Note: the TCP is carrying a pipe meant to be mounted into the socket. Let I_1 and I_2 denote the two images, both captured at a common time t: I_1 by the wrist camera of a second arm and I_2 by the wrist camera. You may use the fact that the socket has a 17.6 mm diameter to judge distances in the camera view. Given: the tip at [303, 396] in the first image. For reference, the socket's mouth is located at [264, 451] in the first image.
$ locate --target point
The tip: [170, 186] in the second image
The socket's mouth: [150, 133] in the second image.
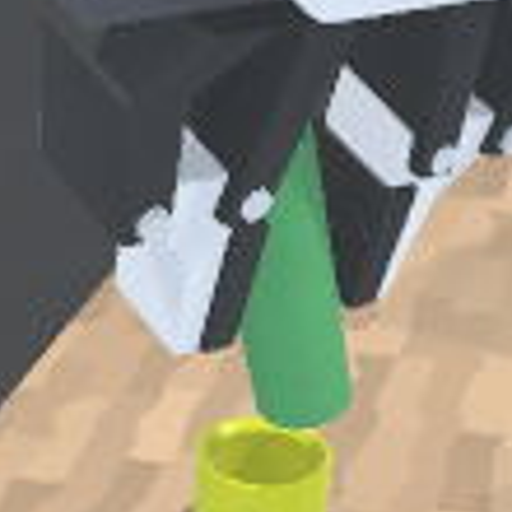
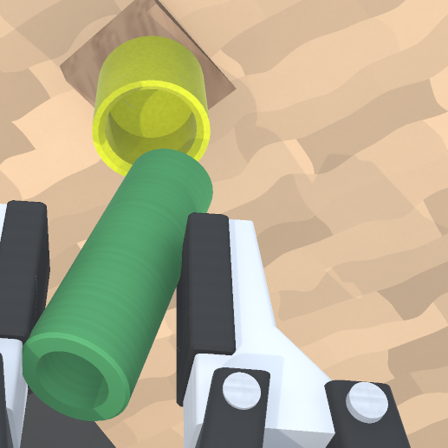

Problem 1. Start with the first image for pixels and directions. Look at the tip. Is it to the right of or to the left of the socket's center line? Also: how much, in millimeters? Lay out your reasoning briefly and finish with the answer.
Tip at [303, 396], socket at [264, 451]
Gap along the axis ≈ 11.6 mm
Pushed straight in, it lands at [298, 456]
Its miss has a component of 33.8 px right
Scale that way ≈ 6.05 px/mm
Offset = 33.8 / 6.05 = 5.6 mm
Final answer: Right, 5.6 mm
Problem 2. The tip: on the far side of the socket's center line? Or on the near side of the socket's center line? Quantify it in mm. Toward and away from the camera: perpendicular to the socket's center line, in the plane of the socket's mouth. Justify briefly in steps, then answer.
The first image: tip at [303, 396], socket at [264, 451]
The second image: tip at [170, 186], socket at [150, 133]
Let g be the gap along the axis, d the offset away from the first image's camera, and s the offset to the right in the first image
s ≈ 5.6 mm
In the first image it looks 9.4 mm out along the axis: 0.84 g + 0.54 d - 0.01 s = 9.4
In the second image it looks 9.6 mm out along the axis: 0.51 g - 0.61 d + 0.61 s = 9.6
Solving: g = 11.6 mm, d = -0.5 mm
Final answer: Near side, 0.5 mm
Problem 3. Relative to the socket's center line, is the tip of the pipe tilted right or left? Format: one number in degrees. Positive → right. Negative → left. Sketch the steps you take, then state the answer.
Tip at [303, 396]
30 mm back along its center line: [275, 241]
If it were straight, that would be at [320, 221]
The difference has a component of 43.4 px left
At about 6.82 px/mm, that's 43.4 / 6.82 = 6.4 mm
Its rear end leans asin(6.4 / 30) = 12° that way, so its tip points right
Final answer: 12
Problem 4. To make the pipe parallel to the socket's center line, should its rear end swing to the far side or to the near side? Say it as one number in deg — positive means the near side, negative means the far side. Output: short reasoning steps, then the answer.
If it were straight, the pipe would be seen about 60° from end-on
It's seen about 49° from end-on
Its rear end leans 60 - 49 = 11° to the near side, so its tip points to the far side
Final answer: -11
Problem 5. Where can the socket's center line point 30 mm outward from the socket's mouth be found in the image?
[277, 286]
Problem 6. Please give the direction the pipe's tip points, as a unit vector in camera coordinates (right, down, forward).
[0.13, 0.67, 0.73]
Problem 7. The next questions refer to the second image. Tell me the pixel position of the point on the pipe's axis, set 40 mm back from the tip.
[93, 338]
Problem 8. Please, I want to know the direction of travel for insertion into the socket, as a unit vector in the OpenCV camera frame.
[0.07, -0.54, 0.84]
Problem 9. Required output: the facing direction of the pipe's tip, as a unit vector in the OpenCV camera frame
[0.36, -0.50, 0.79]
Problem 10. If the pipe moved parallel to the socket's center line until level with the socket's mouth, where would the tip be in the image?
[168, 152]
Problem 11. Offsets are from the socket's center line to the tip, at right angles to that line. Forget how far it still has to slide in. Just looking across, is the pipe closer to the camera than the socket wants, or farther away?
farther away
